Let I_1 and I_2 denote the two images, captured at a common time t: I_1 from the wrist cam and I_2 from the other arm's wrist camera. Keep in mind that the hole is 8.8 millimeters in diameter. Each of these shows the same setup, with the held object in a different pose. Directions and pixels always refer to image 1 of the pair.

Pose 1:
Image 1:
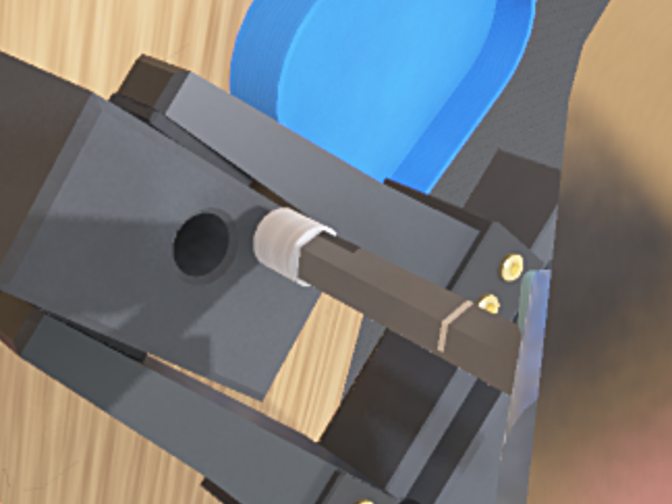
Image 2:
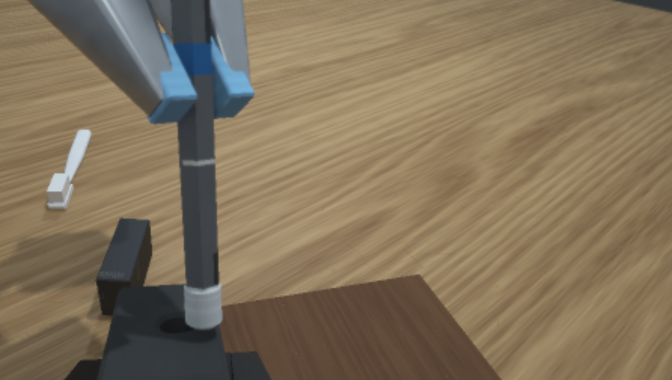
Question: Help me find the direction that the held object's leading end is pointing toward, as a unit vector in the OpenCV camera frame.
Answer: [-0.60, -0.38, 0.70]

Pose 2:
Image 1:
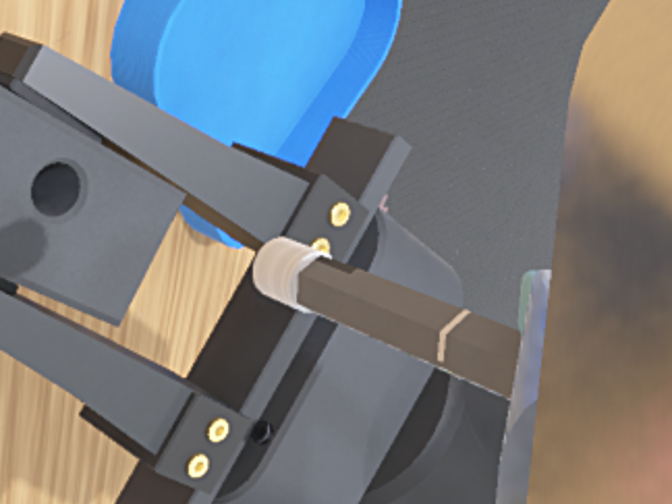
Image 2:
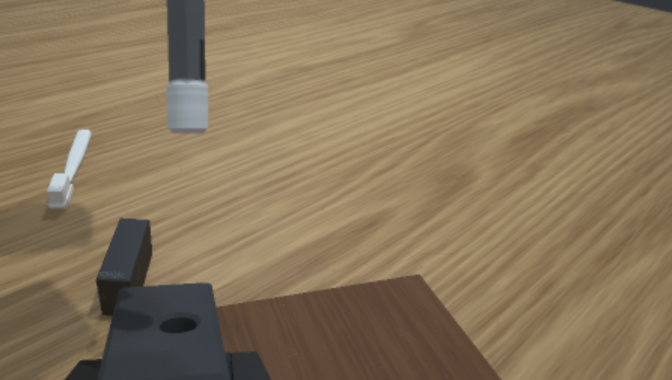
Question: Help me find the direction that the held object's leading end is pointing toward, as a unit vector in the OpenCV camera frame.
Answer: [-0.61, -0.31, 0.73]

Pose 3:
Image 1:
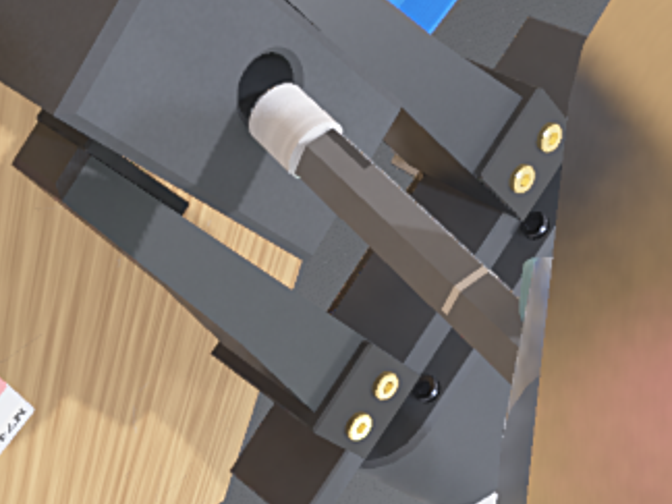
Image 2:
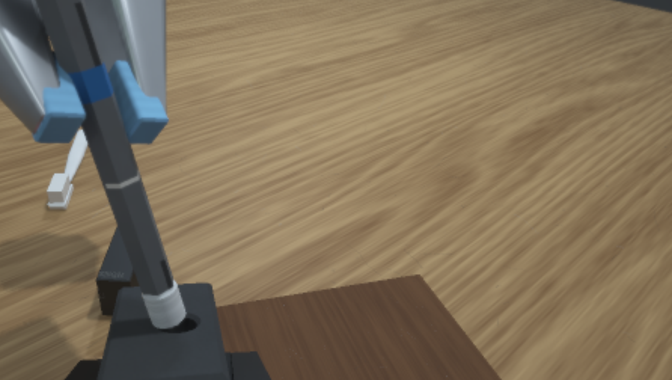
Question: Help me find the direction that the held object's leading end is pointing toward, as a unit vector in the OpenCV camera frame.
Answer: [-0.61, -0.66, 0.44]

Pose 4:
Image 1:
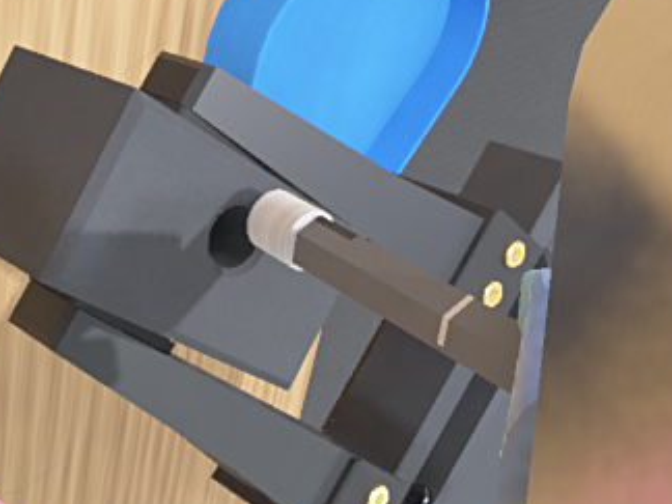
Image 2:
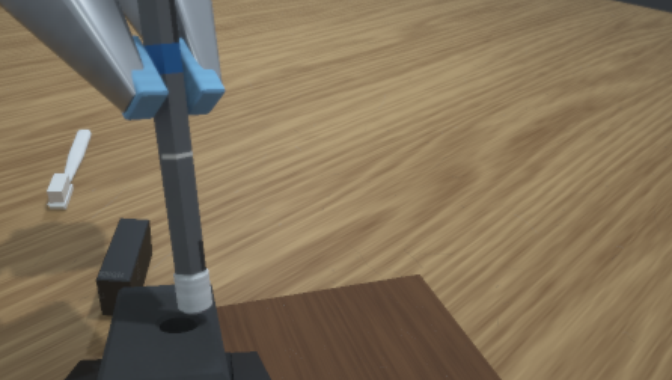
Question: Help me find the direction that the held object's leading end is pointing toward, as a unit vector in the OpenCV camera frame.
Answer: [-0.62, -0.43, 0.66]
